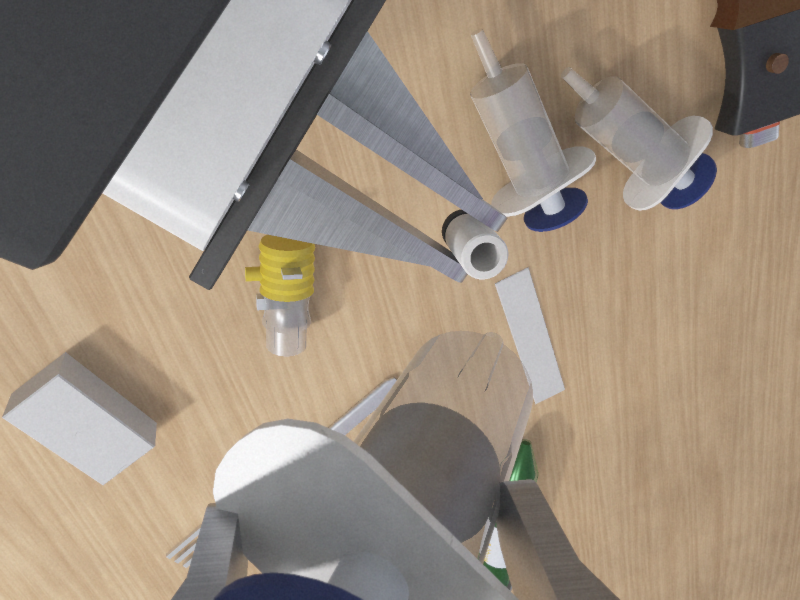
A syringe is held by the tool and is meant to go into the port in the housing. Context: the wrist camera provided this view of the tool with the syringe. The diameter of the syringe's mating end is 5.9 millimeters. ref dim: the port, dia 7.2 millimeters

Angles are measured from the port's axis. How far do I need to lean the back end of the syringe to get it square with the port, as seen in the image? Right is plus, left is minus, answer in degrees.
28°
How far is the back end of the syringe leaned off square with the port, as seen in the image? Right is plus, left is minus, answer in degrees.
-28°
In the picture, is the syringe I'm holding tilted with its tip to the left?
No
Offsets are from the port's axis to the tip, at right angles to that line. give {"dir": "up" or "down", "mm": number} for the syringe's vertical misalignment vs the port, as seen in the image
{"dir": "down", "mm": 11}
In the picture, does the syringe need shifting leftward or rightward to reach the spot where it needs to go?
It needs shifting rightward.
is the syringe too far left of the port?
yes
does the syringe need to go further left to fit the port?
no
